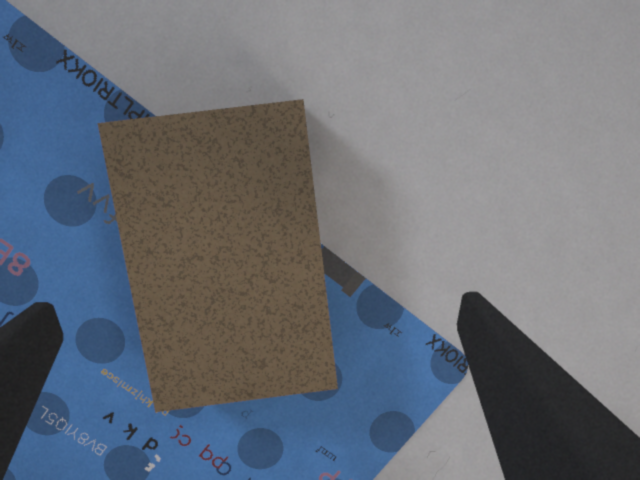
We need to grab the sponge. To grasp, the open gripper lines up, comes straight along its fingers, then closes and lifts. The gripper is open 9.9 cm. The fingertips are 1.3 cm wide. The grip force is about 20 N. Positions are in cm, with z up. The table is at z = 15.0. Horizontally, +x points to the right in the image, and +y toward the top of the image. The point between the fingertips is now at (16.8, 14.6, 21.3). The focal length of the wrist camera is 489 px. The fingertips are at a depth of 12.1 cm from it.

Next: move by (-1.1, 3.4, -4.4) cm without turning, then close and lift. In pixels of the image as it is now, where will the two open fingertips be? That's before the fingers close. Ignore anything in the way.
(78, 170) and (388, 166)

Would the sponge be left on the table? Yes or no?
No

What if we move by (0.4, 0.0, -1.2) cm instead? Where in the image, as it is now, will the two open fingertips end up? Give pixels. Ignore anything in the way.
(94, 304) and (458, 295)

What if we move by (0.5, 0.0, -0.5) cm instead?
(88, 313) and (473, 303)

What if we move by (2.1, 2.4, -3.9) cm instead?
(179, 204) and (489, 199)

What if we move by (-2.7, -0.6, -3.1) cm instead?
(19, 305) and (341, 298)

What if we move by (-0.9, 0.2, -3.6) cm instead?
(82, 273) and (395, 266)

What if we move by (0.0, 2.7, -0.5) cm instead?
(56, 206) and (458, 200)
